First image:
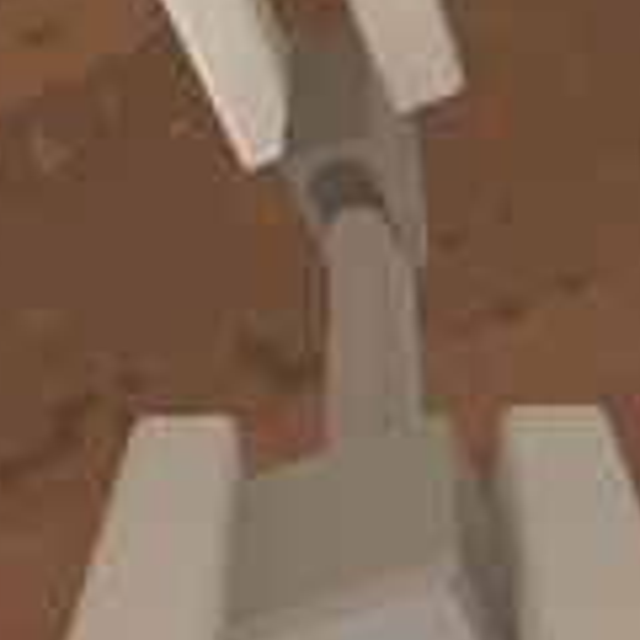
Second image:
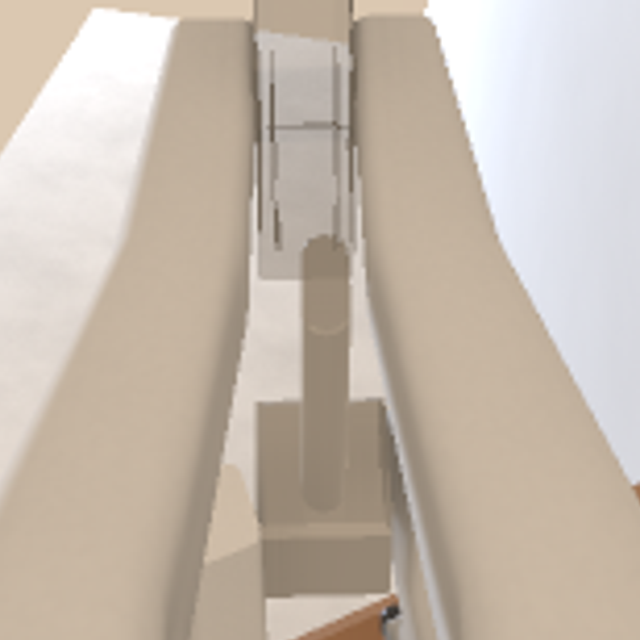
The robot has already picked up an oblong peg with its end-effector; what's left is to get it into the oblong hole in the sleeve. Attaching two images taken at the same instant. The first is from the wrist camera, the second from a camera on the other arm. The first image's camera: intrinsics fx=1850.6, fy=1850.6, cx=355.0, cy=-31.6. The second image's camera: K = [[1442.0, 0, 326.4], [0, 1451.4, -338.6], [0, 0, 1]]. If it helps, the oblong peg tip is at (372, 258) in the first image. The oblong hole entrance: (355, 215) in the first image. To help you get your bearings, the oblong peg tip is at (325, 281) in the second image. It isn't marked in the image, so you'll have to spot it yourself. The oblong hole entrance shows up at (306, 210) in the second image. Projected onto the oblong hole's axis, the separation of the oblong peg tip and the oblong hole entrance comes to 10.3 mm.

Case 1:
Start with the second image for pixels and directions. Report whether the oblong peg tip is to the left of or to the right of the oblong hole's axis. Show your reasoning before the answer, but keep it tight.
Tip at (325, 281), oblong hole at (306, 210)
Gap along the axis ≈ 10.3 mm
Pushed straight in, it lands at (325, 216)
Its miss has a component of 18.8 px to the right
Scale that way ≈ 10.4 px/mm
Offset = 18.8 / 10.4 = 1.8 mm
=> Right
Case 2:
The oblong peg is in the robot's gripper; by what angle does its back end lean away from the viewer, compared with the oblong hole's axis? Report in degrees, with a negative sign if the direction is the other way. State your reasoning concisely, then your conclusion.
Tip at (325, 281)
50 mm back along its center line: (321, 524)
If it were straight, that would be at (326, 534)
The difference has a component of 9.8 px away from the viewer
At about 8.86 px/mm, that's 9.8 / 8.86 = 1.1 mm
Its back end leans asin(1.1 / 50) = 1° that way, so its tip points toward the viewer
=> 1
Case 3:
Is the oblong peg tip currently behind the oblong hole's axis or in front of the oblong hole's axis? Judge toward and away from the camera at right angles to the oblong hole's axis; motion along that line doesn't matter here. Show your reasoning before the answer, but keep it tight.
The second image: tip at (325, 281), oblong hole at (306, 210)
The first image: tip at (372, 258), oblong hole at (355, 215)
Let g be the gap along the axis, d the offset away from the second image's camera, and s the offset to the right in the second image
s ≈ 1.8 mm
In the second image it looks 6.6 mm out along the axis: 0.59 g - 0.81 d + 0.01 s = 6.6
In the first image it looks 3.7 mm out along the axis: 0.47 g + 0.82 d - 0.33 s = 3.7
Solving: g = 10.3 mm, d = -0.6 mm
=> In front
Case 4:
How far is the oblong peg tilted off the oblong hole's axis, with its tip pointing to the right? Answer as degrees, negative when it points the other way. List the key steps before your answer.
Tip at (325, 281)
50 mm back along its center line: (321, 524)
If it were straight, that would be at (326, 534)
The difference has a component of 4.9 px to the left
At about 8.38 px/mm, that's 4.9 / 8.38 = 0.6 mm
Its back end leans asin(0.6 / 50) = 1° that way, so its tip points to the right
=> 1
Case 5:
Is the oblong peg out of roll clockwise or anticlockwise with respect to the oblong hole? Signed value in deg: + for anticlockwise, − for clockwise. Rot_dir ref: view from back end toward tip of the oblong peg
0
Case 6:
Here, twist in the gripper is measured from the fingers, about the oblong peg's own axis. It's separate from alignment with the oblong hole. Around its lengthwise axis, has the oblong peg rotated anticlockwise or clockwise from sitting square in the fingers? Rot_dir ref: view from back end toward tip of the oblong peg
Anticlockwise
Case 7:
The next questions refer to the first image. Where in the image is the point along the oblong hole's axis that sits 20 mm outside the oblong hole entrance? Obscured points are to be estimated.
(357, 332)
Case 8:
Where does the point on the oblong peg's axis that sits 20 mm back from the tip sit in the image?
(376, 395)
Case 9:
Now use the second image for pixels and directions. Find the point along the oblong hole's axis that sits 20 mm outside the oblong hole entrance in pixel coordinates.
(308, 331)
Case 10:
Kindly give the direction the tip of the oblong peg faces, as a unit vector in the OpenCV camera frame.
[0.01, -0.82, -0.57]
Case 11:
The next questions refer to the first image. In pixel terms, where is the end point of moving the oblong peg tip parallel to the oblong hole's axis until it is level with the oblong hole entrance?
(371, 202)
